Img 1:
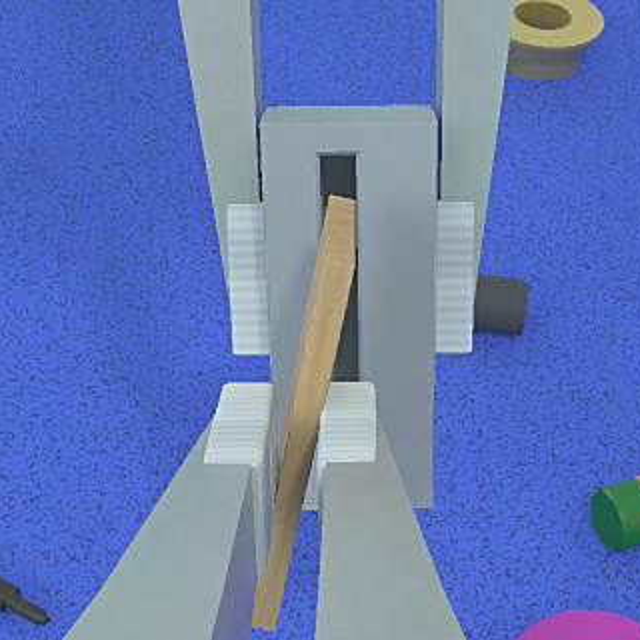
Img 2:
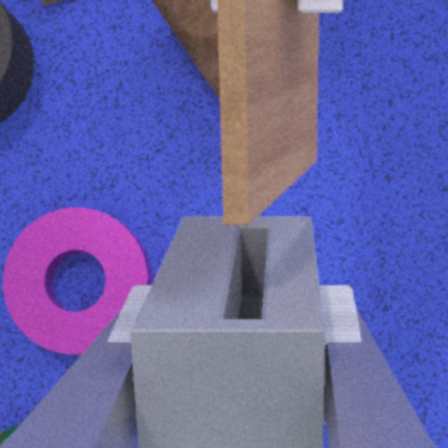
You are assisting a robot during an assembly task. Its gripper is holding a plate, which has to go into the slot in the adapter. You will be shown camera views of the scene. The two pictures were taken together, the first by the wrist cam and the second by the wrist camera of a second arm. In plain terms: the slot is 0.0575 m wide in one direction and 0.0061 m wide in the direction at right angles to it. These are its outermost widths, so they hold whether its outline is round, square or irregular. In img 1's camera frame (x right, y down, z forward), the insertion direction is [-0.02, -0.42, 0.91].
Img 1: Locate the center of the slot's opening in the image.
(341, 322)
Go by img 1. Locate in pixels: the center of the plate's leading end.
(308, 360)
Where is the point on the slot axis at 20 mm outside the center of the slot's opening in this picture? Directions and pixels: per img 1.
(339, 359)
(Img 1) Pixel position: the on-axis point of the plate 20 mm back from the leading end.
(303, 403)
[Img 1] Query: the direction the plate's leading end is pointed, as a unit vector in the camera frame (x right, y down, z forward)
[-0.02, -0.42, 0.91]
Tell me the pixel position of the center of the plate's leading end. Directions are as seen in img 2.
(277, 188)
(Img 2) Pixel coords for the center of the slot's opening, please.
(249, 264)
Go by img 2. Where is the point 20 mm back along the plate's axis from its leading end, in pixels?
(277, 75)
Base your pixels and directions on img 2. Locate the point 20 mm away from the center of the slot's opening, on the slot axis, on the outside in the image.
(247, 157)
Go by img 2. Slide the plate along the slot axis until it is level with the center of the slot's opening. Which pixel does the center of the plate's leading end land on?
(277, 260)
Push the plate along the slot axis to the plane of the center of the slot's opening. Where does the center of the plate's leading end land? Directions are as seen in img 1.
(311, 334)
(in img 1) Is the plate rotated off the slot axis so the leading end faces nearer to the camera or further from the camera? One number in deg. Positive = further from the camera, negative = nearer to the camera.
0
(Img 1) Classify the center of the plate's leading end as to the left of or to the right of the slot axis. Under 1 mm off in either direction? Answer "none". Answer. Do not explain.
left
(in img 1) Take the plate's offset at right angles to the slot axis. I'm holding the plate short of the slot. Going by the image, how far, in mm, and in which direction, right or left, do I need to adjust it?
5.1 mm, right
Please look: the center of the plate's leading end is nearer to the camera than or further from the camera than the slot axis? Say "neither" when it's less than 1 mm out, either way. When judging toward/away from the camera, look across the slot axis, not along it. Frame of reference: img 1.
further
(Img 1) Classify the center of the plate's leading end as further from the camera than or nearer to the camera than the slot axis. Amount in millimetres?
further, 2.7 mm
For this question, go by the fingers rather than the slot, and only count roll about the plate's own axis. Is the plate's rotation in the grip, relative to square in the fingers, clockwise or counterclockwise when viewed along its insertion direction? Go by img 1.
Clockwise
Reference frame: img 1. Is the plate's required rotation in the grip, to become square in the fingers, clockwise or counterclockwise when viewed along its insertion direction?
Counterclockwise
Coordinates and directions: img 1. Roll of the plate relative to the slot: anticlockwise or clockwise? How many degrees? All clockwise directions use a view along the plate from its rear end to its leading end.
clockwise, 13°
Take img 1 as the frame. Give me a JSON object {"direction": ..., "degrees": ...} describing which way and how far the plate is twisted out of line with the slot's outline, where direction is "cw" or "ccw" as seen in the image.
{"direction": "cw", "degrees": 13}
